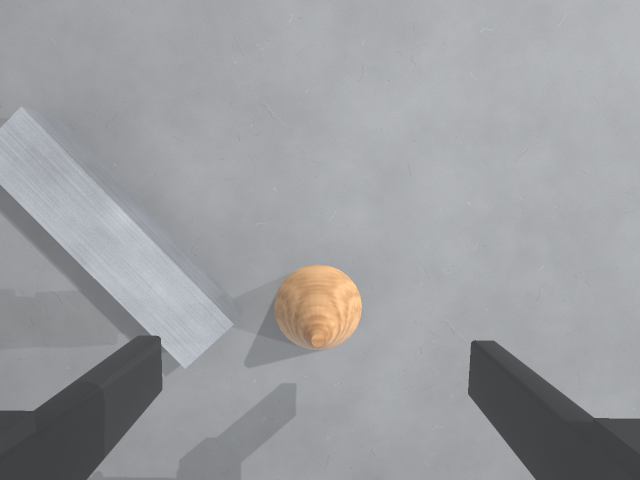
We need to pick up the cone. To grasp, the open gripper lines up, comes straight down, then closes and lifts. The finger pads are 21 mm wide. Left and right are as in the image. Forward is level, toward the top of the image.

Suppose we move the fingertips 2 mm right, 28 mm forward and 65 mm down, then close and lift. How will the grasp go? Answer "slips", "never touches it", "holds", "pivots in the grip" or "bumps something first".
never touches it

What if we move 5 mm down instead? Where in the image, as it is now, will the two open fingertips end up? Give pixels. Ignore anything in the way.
[169, 357] and [462, 361]

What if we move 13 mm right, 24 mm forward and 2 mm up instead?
[194, 299] and [512, 303]
